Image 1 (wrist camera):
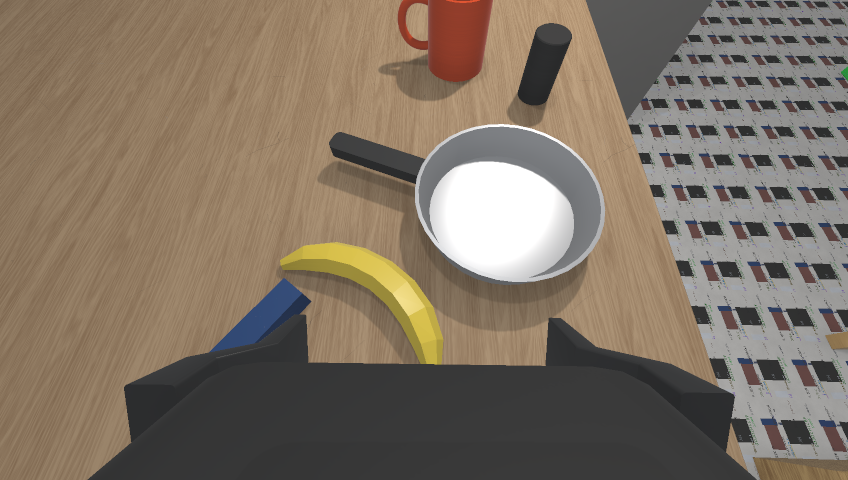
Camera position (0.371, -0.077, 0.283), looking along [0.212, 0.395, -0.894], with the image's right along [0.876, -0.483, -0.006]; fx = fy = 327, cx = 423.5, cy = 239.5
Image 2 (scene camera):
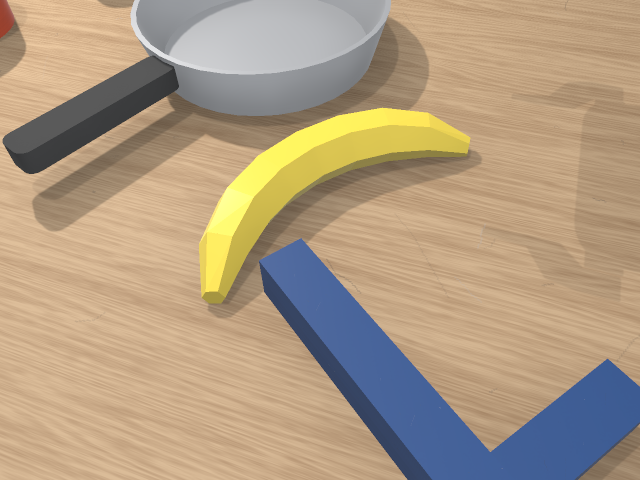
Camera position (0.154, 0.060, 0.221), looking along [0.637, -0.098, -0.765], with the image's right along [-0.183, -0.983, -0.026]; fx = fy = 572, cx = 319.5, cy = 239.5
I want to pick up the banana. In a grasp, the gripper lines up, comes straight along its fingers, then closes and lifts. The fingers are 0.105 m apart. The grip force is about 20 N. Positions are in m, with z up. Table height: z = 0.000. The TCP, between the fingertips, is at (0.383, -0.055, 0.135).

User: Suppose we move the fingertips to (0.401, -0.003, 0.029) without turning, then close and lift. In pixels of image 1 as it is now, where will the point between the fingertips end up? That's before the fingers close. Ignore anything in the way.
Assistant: (414, 294)

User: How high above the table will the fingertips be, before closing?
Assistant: 0.029 m

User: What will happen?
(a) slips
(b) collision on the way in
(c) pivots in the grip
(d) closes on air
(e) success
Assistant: a

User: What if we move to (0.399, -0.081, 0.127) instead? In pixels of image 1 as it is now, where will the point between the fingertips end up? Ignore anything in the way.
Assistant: (487, 379)

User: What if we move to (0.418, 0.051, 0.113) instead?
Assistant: (394, 172)

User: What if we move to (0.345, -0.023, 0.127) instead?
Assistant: (322, 322)

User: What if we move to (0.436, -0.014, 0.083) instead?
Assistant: (465, 258)
